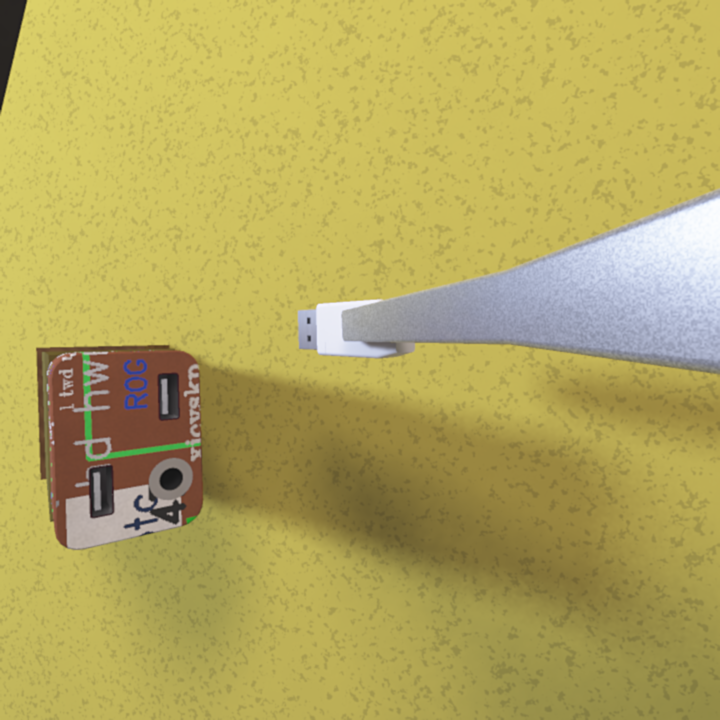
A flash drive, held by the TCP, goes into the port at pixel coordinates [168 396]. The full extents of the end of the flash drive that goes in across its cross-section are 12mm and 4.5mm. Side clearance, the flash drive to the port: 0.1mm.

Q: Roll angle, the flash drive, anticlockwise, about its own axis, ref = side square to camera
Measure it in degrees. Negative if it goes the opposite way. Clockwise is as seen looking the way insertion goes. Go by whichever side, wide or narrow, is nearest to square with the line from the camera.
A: 0.8
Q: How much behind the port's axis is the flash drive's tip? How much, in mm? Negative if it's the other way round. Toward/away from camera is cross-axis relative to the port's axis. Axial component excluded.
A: 37.3
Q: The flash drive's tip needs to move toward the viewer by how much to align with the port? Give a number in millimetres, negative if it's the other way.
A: 37.3
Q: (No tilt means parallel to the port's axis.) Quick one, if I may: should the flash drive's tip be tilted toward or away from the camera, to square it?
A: Away
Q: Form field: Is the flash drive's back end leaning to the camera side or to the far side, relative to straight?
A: The back end leans 7.9° to the far side.
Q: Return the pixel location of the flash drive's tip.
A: (303, 329)
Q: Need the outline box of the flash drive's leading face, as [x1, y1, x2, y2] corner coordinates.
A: [297, 310, 310, 349]
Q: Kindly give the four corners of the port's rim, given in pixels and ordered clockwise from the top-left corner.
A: (158, 374), (177, 373), (178, 417), (160, 419)
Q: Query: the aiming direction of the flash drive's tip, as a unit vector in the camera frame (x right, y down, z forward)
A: [-0.68, -0.03, 0.73]
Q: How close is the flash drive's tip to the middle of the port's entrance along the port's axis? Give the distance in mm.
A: Hard to tell from nearly end-on: about 0 to 11 mm. A look from the side would settle it.
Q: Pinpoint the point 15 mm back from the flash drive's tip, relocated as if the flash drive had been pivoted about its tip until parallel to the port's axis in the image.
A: (328, 327)
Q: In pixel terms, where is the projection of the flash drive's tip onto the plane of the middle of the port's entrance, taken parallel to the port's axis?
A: (294, 330)
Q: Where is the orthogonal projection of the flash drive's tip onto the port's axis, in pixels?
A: (174, 398)
